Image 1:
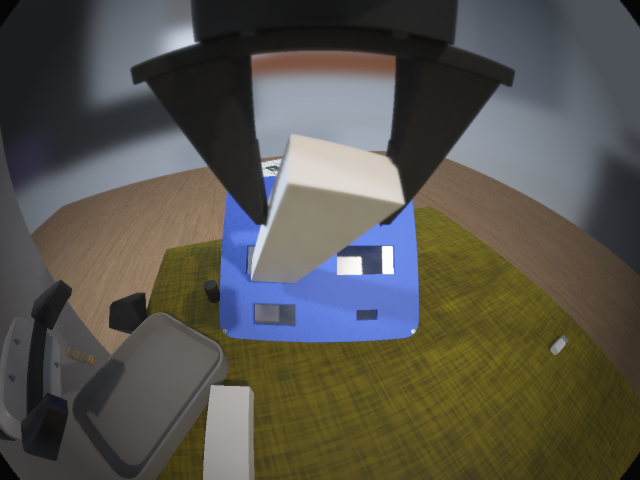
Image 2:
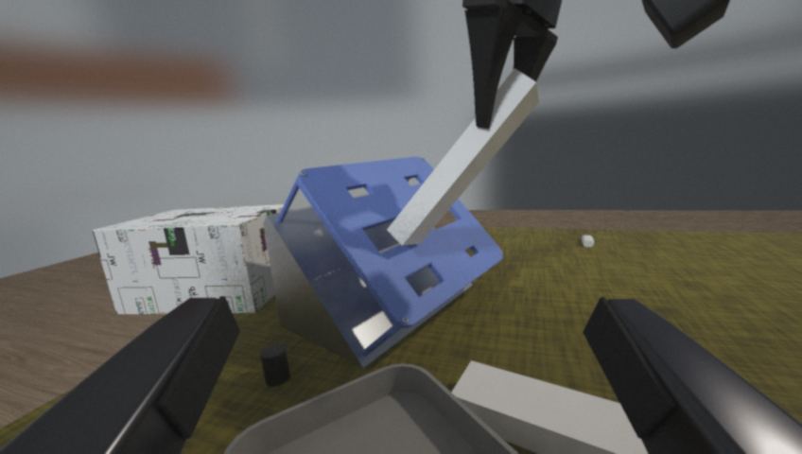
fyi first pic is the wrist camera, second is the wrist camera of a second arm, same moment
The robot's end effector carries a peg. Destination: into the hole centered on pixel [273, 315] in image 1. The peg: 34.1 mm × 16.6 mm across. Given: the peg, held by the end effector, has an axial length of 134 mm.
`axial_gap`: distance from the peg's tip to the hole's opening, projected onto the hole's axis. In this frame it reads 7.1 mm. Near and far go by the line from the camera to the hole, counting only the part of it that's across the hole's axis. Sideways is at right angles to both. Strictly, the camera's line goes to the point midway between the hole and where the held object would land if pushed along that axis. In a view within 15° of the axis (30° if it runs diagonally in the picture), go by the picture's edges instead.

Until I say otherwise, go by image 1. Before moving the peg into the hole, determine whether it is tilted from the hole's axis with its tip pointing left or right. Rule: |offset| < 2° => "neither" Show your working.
Tip at (273, 271)
50 mm back along its center line: (286, 253)
If it were straight, that would be at (256, 265)
The difference has a component of 28.1 px right
At about 1.69 px/mm, that's 28.1 / 1.69 = 16.6 mm
Its tail end leans asin(16.6 / 50) = 19° that way, so its tip points left
Answer: Left

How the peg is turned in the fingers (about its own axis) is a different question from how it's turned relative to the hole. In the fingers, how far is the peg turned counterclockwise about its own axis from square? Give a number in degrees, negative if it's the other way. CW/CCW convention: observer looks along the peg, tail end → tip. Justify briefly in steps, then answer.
Across its tip, its midline runs from (251, 270) to (294, 272)
Square in the fingers, that would run from (251, 269) to (294, 273)
So it's rolled about 2° counterclockwise
Answer: 2

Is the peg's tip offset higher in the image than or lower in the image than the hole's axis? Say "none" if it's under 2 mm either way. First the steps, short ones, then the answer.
Tip at (273, 271), hole at (273, 315)
Gap along the axis ≈ 7.1 mm
Pushed straight in, it lands at (274, 272)
Its miss has a component of 43.2 px up in the image
Scale that way ≈ 1.24 px/mm
Offset = 43.2 / 1.24 = 34.8 mm
Answer: Higher

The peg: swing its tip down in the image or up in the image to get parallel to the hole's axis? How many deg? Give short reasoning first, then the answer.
Tip at (273, 271)
50 mm back along its center line: (286, 253)
If it were straight, that would be at (256, 265)
The difference has a component of 13.2 px up in the image
At about 1.73 px/mm, that's 13.2 / 1.73 = 7.6 mm
Its tail end leans asin(7.6 / 50) = 9° that way, so its tip points down in the image
Answer: 9° up
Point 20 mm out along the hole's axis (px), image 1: (268, 318)
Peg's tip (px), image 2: (404, 237)
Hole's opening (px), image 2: (426, 278)
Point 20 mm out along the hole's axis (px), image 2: (441, 264)
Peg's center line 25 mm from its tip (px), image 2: (424, 212)
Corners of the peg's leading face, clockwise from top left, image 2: (386, 229), (406, 229), (420, 243), (402, 245)
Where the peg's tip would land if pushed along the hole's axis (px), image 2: (399, 242)

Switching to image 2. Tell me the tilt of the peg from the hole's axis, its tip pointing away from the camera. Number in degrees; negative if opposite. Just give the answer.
-21

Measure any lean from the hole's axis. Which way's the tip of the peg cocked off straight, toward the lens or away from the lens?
Toward
